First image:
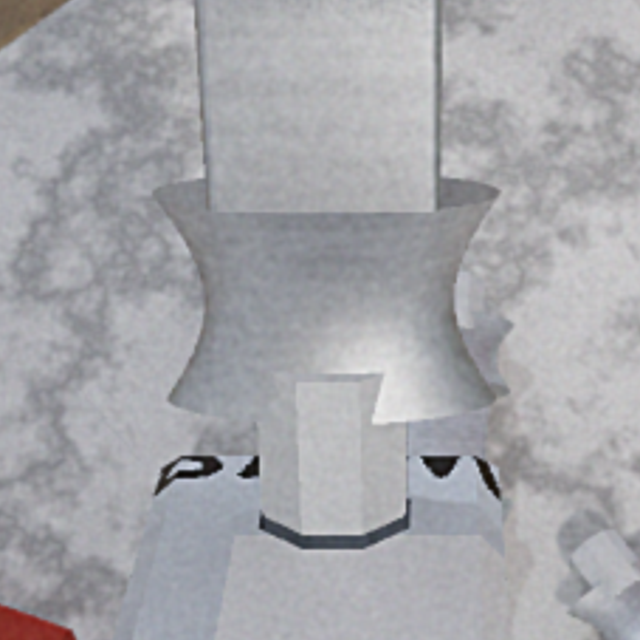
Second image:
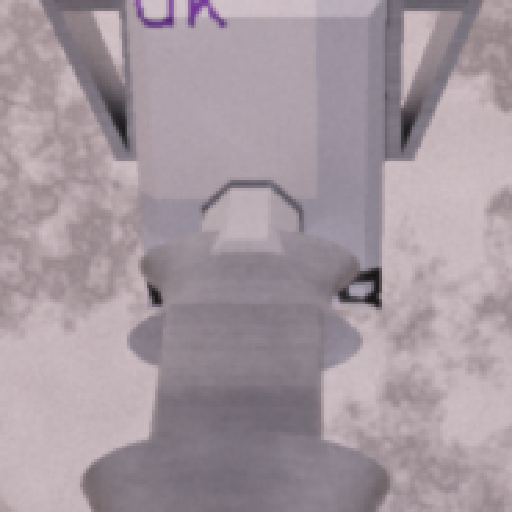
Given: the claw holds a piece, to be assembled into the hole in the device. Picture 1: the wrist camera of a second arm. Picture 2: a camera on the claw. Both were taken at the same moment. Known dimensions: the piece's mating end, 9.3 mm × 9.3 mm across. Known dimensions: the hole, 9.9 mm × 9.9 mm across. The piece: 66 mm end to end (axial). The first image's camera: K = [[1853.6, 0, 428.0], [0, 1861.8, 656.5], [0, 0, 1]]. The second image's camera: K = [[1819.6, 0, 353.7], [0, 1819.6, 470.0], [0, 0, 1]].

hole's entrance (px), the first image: [335, 513]
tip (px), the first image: [335, 504]
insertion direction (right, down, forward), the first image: [0.00, 0.86, 0.52]
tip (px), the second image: [252, 228]
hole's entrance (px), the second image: [252, 225]
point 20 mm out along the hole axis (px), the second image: [245, 333]
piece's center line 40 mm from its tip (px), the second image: [236, 469]
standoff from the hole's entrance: 1 mm
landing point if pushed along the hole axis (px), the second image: [252, 225]
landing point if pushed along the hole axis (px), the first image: [335, 513]

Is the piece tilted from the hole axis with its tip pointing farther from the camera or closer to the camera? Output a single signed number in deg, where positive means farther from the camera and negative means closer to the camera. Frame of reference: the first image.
0.0

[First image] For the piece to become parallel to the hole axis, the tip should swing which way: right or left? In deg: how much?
0.0°
